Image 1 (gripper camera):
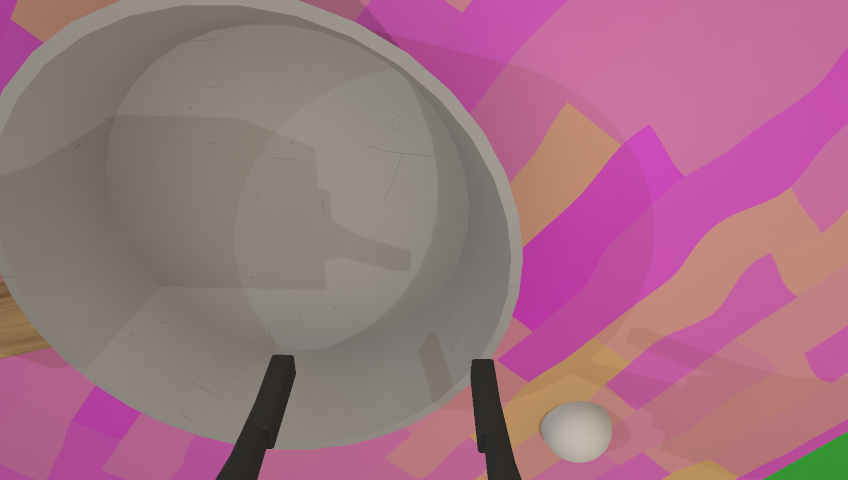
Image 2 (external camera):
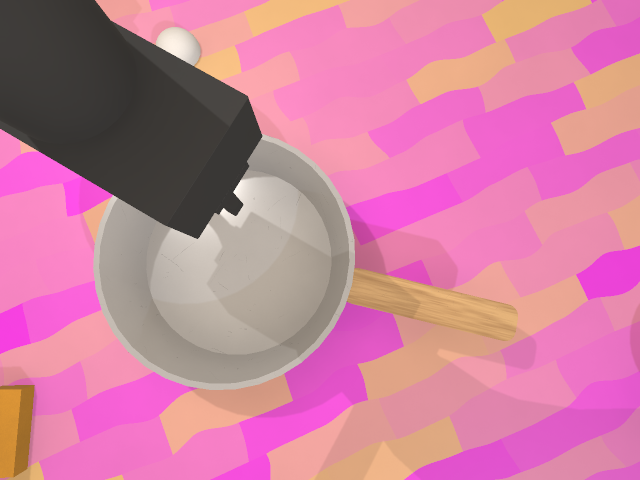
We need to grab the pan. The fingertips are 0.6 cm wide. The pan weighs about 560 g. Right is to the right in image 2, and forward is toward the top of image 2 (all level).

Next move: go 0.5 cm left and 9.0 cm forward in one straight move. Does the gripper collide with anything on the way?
No.
